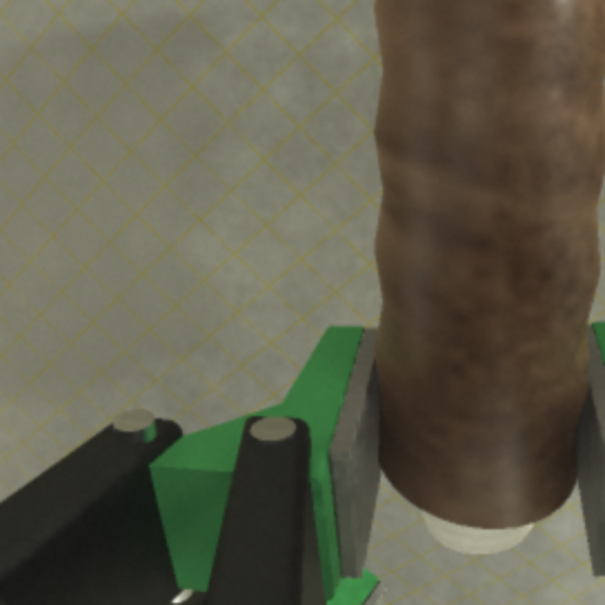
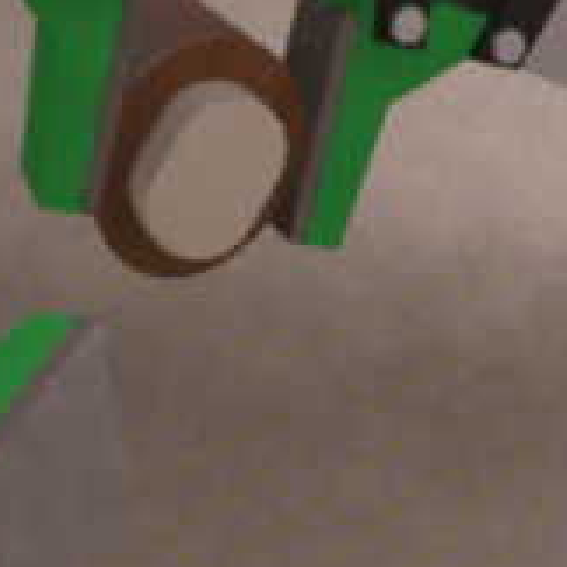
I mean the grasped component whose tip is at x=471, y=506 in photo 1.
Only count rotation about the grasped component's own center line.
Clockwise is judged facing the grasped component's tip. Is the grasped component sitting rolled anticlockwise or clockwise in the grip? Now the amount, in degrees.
Clockwise, 17.2°
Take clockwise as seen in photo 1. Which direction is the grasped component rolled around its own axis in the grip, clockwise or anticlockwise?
Anticlockwise
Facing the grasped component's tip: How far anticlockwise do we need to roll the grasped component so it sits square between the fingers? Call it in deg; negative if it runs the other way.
17.2
